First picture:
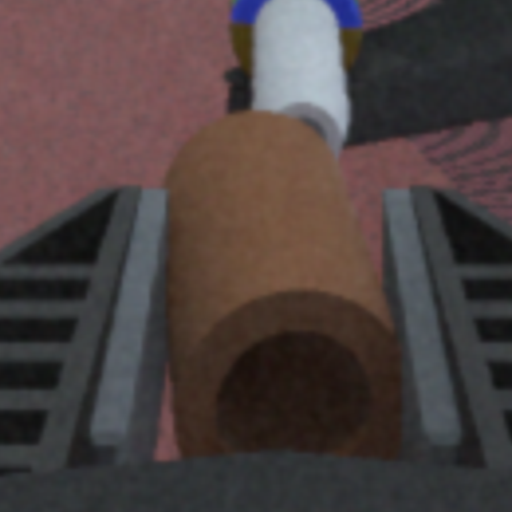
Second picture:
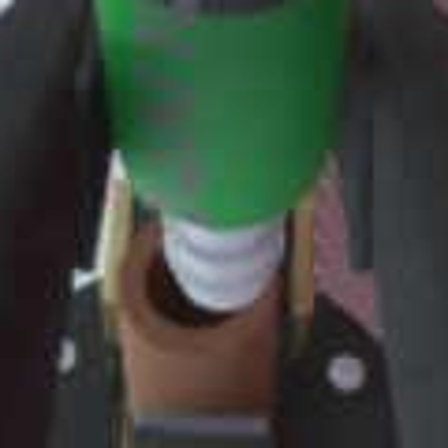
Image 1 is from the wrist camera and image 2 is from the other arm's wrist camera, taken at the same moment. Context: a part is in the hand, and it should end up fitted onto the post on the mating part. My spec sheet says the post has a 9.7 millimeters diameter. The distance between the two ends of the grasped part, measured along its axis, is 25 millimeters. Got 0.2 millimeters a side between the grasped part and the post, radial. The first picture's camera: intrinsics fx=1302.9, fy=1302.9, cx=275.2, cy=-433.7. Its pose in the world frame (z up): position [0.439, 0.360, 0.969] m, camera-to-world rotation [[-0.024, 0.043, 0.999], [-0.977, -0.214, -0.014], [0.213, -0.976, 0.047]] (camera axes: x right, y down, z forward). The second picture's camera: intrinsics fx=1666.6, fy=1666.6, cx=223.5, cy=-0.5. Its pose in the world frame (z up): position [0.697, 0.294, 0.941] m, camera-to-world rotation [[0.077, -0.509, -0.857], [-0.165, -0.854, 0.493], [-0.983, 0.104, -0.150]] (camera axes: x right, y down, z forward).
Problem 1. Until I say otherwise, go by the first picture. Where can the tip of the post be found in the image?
(302, 141)
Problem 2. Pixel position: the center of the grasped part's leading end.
(252, 199)
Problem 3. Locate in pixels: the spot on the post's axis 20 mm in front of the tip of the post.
(309, 260)
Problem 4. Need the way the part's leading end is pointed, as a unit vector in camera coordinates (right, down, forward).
[-0.12, -0.04, 0.99]
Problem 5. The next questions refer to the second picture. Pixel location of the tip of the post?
(224, 266)
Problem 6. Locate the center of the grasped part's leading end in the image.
(197, 280)
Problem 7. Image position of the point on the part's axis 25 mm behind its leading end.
(200, 389)
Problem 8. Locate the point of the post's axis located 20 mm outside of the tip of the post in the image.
(224, 343)
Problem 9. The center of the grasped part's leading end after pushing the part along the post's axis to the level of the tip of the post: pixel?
(194, 215)
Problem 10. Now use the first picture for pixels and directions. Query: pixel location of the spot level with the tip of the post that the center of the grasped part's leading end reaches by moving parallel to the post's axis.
(254, 113)
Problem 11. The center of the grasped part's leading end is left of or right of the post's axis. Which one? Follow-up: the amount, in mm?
Left, 4.5 mm
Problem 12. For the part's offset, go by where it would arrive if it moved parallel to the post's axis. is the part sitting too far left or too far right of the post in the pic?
too far left
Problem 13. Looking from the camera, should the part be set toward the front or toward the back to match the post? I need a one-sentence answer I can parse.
It should be set toward the back.
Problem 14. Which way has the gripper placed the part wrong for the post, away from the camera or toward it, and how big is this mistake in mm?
Toward the camera, 2.8 mm.
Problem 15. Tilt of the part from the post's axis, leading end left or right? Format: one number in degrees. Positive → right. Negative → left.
-6.6
